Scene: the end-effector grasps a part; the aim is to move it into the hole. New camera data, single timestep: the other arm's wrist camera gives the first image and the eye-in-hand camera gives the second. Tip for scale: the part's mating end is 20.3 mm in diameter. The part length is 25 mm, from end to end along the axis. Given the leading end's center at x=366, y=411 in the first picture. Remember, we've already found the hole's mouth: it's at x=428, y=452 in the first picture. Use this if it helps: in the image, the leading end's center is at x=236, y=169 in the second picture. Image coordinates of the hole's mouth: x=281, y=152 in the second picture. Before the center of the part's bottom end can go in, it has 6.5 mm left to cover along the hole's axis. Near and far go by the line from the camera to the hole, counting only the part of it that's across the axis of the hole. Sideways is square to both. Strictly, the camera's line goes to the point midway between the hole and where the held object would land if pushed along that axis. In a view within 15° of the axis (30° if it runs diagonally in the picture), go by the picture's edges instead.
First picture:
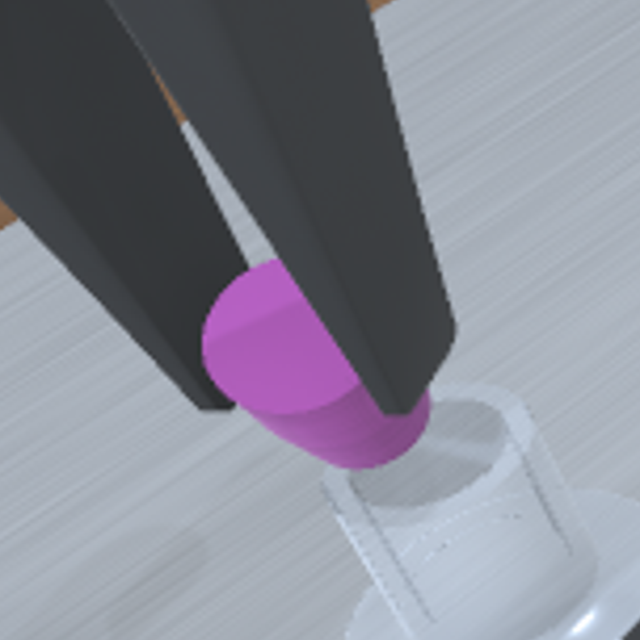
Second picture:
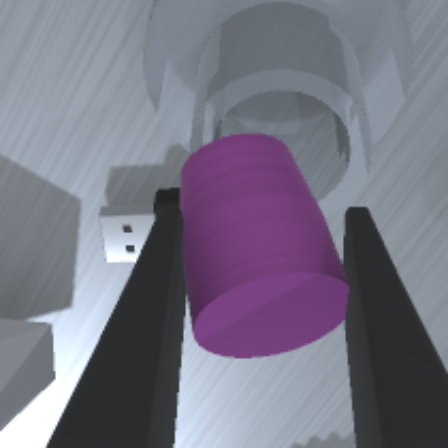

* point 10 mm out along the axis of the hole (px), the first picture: x=397, y=397
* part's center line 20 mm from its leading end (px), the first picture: x=309, y=348
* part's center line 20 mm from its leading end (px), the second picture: x=266, y=287
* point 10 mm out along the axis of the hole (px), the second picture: x=282, y=187
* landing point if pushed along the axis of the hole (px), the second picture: x=237, y=147
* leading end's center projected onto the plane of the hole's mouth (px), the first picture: x=385, y=446
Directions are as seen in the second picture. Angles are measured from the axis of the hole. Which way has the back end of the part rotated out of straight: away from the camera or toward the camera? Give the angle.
Away from the camera, 23°
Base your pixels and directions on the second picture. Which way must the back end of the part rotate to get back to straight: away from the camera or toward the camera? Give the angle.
Toward the camera, 23°
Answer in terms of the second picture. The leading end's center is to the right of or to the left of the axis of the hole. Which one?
left
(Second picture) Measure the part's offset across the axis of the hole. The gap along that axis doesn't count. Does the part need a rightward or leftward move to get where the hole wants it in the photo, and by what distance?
Rightward, 6.5 mm
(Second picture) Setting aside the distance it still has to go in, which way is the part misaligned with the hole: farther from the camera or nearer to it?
Nearer
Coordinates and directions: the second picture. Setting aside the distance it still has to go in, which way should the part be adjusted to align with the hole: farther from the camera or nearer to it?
Farther
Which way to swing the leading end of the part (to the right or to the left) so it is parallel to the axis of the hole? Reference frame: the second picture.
right
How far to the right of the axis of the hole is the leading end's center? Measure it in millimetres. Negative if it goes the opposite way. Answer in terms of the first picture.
-4.2
